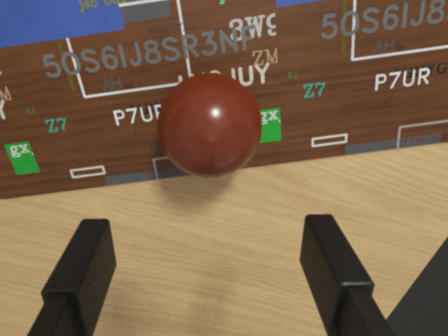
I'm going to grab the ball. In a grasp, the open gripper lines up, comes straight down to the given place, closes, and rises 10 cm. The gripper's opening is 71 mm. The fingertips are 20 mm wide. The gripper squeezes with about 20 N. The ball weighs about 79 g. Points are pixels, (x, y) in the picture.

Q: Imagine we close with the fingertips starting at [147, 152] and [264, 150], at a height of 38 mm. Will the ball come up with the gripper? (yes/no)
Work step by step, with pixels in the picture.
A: Way in: clear.
The fingers overlap it by 25 mm from their tips.
Width at the pads: 59 mm
Once gripped, the pads press on it about 10° from head-on.
Weight: about 79 g
Center of mass: [209, 126], 14 mm horizontally from the middle of where it's gripped
The pads can hold that.
Answer: yes
